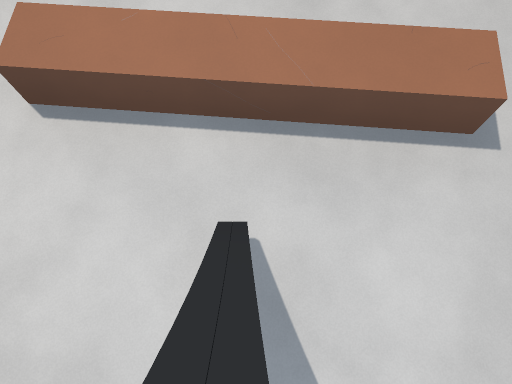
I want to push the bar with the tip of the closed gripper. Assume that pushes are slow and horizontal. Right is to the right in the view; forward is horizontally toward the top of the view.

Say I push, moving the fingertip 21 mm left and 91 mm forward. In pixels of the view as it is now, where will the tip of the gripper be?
[193, 47]

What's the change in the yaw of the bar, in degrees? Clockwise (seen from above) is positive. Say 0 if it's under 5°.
18

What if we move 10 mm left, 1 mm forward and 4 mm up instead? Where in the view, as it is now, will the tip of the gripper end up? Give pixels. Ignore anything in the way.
[207, 221]

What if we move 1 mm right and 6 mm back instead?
[235, 241]

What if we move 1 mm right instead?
[234, 228]

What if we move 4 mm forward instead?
[233, 217]
